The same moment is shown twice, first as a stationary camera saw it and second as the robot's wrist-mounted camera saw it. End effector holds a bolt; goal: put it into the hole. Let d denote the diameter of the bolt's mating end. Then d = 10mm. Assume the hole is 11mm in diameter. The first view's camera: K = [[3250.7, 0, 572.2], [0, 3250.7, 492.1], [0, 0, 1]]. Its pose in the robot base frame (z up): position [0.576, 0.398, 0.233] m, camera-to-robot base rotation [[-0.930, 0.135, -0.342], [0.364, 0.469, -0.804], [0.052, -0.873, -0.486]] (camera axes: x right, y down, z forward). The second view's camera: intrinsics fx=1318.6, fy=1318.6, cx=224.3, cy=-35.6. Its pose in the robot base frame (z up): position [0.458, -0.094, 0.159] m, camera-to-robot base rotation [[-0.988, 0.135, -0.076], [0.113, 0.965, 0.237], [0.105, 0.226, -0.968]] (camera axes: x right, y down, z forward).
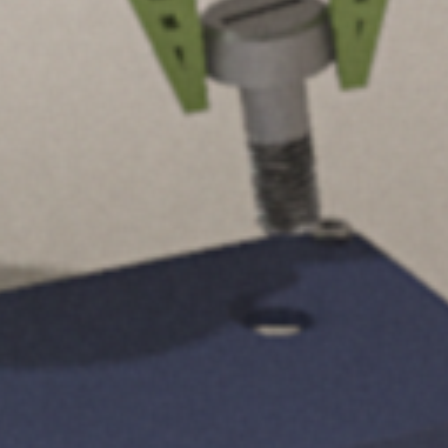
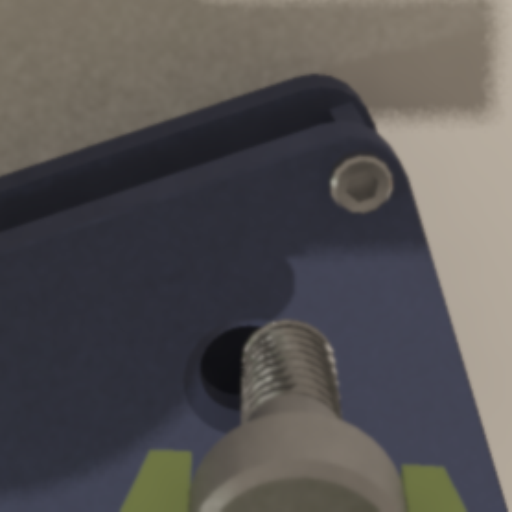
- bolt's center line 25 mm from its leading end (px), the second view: (296, 505)
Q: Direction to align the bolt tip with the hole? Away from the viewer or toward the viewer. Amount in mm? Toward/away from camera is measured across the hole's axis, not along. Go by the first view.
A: toward, 8.4 mm
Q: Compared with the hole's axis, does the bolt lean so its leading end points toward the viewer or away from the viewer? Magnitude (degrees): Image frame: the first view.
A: away, 1°
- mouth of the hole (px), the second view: (248, 377)
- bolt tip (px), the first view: (289, 221)
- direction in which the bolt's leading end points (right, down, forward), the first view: [0.07, 0.86, 0.51]
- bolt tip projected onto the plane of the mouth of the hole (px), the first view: (289, 285)
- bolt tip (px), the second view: (288, 359)
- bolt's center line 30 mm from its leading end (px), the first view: (265, 32)
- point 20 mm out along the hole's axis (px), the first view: (280, 185)
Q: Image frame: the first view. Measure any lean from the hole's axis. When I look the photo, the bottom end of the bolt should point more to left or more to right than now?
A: left
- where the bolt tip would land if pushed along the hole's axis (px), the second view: (274, 312)
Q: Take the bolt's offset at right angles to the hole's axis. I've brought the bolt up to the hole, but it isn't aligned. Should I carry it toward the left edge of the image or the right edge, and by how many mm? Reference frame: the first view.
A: The left edge, 1.4 mm
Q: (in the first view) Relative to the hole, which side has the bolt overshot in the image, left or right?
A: Right
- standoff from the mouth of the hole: 10.4 mm
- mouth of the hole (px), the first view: (279, 310)
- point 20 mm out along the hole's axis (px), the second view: (273, 482)
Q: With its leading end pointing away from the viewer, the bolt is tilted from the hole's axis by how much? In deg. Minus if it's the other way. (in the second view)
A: 2
